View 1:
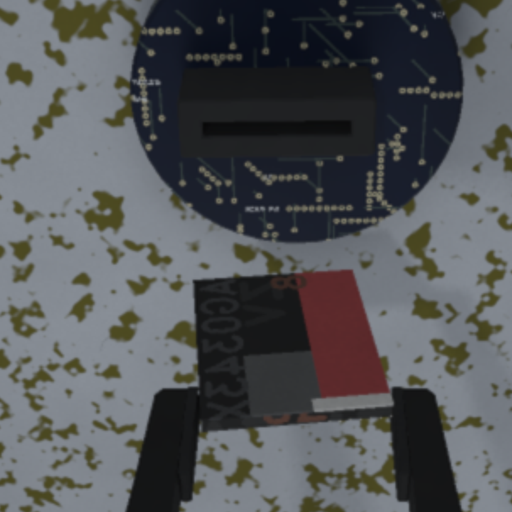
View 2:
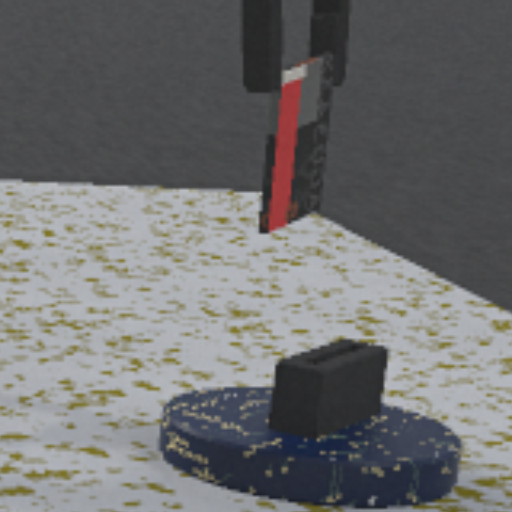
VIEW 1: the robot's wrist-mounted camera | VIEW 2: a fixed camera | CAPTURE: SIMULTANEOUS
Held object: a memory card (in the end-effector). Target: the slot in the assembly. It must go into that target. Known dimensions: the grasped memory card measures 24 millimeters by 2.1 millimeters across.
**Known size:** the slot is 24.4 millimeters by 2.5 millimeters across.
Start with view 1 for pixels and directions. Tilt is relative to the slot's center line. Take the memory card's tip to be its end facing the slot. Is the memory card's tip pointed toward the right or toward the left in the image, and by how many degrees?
Toward the left, 5.7°
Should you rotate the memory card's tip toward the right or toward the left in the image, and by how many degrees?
Toward the right, 5.7°
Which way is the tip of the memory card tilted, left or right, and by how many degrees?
Left, 5.7 degrees
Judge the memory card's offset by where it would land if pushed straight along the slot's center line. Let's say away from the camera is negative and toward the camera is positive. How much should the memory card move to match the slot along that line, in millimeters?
+13.4 mm
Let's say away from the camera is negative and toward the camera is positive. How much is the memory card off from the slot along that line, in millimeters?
-13.4 mm
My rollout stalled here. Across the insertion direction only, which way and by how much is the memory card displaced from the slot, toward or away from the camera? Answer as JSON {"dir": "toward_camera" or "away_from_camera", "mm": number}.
{"dir": "away_from_camera", "mm": 13.4}
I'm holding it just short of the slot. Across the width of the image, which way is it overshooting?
To the left.
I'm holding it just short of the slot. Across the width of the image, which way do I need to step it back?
To the right.
